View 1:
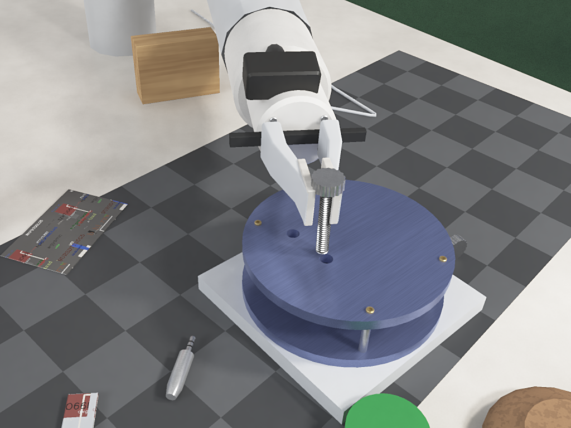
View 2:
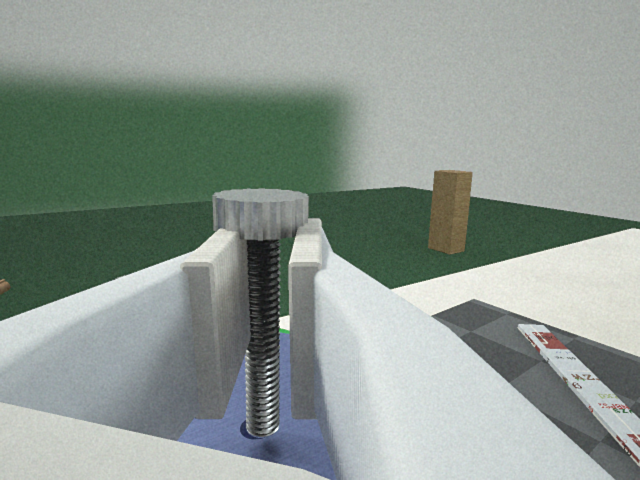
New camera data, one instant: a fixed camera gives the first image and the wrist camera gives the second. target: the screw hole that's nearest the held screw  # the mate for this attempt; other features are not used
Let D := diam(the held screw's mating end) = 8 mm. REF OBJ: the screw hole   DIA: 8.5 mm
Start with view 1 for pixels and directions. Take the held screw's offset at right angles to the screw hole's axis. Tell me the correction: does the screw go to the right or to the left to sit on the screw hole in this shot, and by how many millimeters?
To the right, 3.2 millimeters
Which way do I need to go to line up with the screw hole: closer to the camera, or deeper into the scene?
Closer to the camera.
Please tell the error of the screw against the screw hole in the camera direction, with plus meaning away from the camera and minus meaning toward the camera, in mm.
+3.3 mm
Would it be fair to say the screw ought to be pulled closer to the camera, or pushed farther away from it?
pulled
